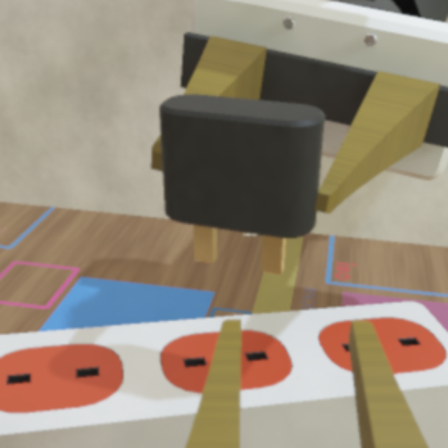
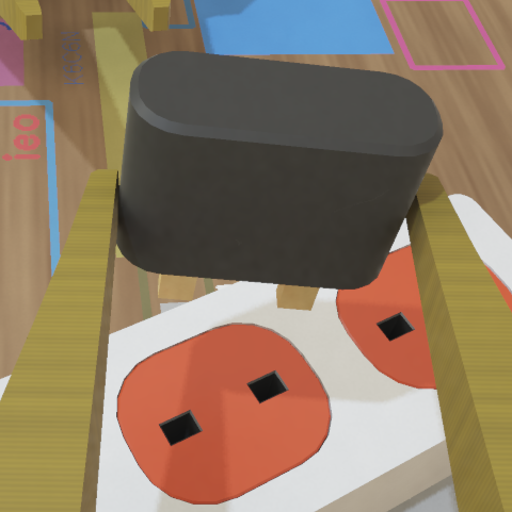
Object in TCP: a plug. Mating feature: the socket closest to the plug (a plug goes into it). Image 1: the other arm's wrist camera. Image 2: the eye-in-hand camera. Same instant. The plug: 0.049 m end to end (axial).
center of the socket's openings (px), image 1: (226, 359)
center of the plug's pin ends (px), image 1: (238, 265)
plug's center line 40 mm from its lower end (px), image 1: (240, 139)
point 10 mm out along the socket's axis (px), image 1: (226, 335)
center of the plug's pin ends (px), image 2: (234, 297)
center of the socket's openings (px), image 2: (225, 406)
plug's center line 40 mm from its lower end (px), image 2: (277, 140)
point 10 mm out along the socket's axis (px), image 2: (231, 383)
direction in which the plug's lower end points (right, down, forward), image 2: [-0.12, 0.69, 0.72]
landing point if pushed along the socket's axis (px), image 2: (208, 396)
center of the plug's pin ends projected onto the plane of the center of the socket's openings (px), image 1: (234, 364)
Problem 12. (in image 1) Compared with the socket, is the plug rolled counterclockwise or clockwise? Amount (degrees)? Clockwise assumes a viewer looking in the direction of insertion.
clockwise, 30.0°
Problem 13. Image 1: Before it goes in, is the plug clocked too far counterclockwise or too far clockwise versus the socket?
clockwise
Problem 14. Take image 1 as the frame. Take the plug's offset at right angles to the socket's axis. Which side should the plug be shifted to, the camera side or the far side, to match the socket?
The far side, 3.0 mm.
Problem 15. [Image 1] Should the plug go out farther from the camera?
Yes
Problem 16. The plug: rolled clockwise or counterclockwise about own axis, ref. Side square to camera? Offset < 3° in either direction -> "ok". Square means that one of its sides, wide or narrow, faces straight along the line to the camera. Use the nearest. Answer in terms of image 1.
clockwise
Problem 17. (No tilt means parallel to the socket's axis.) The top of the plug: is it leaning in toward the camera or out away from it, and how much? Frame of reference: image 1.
In toward the camera, 1.7 degrees
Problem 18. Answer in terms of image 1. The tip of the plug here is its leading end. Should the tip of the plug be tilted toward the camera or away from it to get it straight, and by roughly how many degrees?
Toward the camera, 1.7°
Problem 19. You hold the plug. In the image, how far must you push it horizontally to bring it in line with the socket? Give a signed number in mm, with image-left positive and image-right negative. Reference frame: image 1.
+2.9 mm
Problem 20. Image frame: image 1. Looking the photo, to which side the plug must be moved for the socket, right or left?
Left
